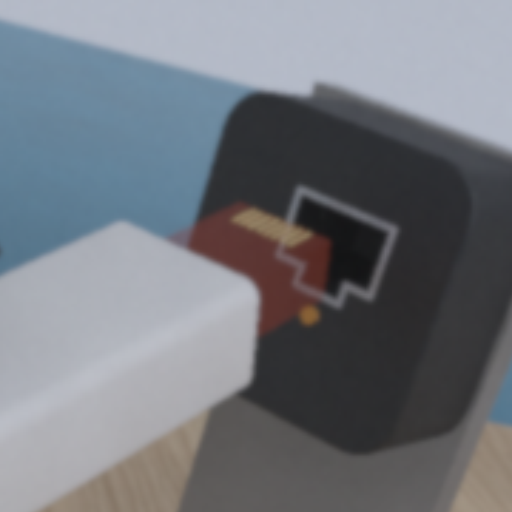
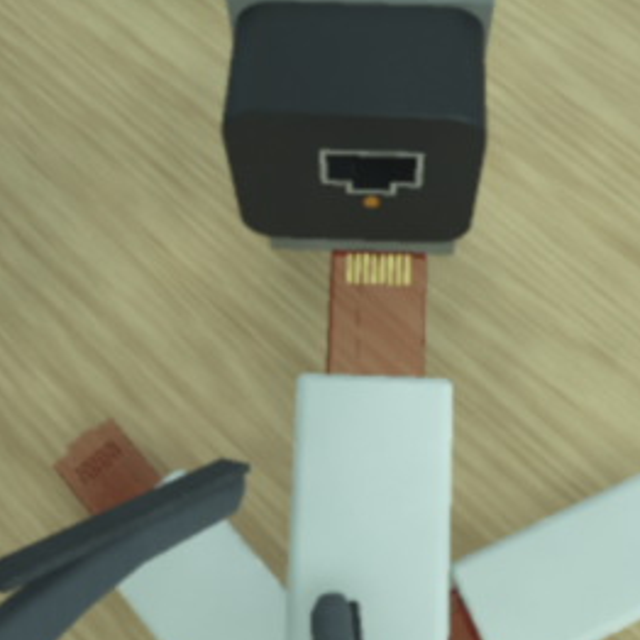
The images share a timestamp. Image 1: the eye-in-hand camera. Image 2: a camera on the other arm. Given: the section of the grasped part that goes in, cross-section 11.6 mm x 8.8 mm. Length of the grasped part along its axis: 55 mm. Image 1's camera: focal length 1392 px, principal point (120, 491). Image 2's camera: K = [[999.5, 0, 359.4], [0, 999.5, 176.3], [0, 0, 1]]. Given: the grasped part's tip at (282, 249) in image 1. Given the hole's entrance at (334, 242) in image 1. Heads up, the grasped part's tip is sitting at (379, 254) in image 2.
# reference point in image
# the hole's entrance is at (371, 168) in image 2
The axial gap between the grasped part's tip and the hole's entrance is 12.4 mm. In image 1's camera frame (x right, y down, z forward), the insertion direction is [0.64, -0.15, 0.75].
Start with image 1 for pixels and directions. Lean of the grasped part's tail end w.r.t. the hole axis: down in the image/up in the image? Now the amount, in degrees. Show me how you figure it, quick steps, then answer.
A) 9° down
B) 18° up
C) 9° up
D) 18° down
Leading end at (282, 249)
30 mm back along its center line: (73, 360)
If it were straight, that would be at (89, 255)
The difference has a component of 106.2 px down in the image
At about 11.5 px/mm, that's 106.2 / 11.5 = 9.2 mm
Its tail end leans asin(9.2 / 30) = 18° that way, so its leading end points up in the image
Answer: D

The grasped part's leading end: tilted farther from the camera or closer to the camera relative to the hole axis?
closer

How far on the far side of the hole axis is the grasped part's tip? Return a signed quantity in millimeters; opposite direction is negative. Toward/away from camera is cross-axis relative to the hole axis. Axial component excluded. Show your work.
Image 1: leading end at (282, 249), hole at (334, 242)
Image 2: leading end at (379, 254), hole at (371, 168)
Let g be the gap along the axis, d the offset away from image 1's camera, and s the offset downward in image 1
s ≈ 0.6 mm
In image 1 it looks 5.3 mm out along the axis: 0.52 g + 0.86 d = 5.3
In image 2 it looks 10.6 mm out along the axis: 0.85 g + 0.2 d + 0.48 s = 10.6
Solving: g = 12.5 mm, d = -1.4 mm
Answer: -1.4
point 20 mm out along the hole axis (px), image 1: (228, 245)
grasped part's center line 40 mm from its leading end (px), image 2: (367, 594)
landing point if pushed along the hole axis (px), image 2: (382, 169)
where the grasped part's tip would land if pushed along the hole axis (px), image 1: (345, 247)
